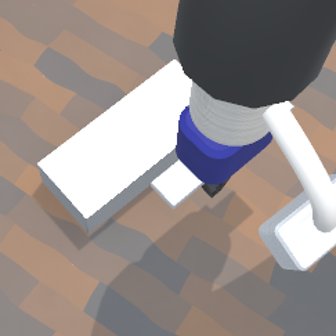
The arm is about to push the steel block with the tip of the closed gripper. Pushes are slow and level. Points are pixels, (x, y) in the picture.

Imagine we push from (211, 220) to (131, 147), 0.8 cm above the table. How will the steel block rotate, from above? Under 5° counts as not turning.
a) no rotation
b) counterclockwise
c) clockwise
a
